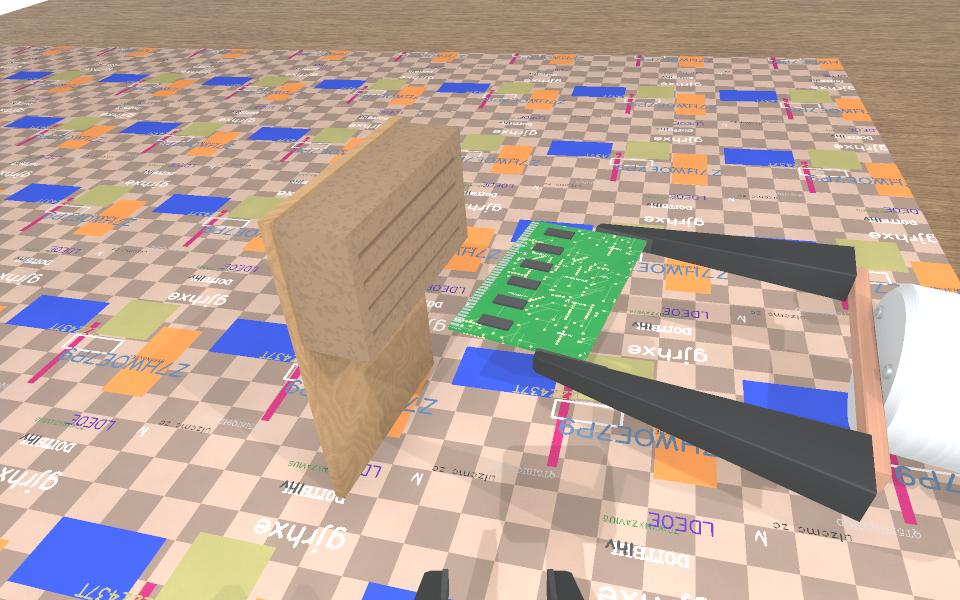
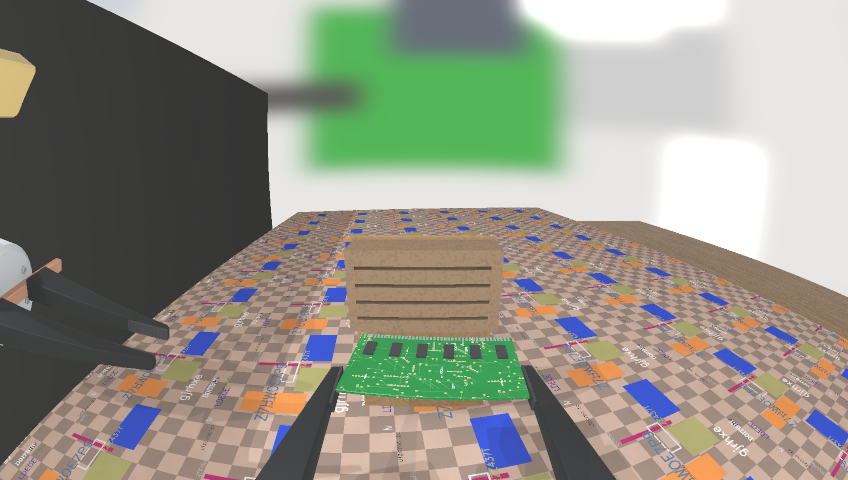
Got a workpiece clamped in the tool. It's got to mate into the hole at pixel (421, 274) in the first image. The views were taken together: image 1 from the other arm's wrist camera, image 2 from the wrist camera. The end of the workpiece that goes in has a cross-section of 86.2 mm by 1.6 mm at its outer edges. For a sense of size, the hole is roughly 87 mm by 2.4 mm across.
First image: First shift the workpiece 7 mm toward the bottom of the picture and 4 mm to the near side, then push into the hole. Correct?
Not yet. Tilt the workpiece's back end 2° toward the top of the picture and 3° to the far side, pivoting on its leading end. Then make that move, and push it straight in.
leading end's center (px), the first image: (494, 269)
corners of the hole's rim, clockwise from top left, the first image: (459, 225), (459, 229), (375, 334), (374, 329)
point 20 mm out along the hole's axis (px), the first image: (464, 281)
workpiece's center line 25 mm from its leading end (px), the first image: (549, 280)
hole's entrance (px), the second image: (422, 319)
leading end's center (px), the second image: (436, 337)
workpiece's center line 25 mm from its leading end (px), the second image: (434, 362)
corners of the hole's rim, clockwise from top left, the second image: (359, 316), (486, 316), (485, 319), (359, 319)
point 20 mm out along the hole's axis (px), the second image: (422, 333)
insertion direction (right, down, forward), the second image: [0.00, -0.24, 0.97]
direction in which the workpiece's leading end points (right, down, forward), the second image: [0.07, -0.23, 0.97]
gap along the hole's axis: 31 mm
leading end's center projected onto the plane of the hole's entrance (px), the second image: (434, 314)
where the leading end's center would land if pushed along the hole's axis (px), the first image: (428, 258)
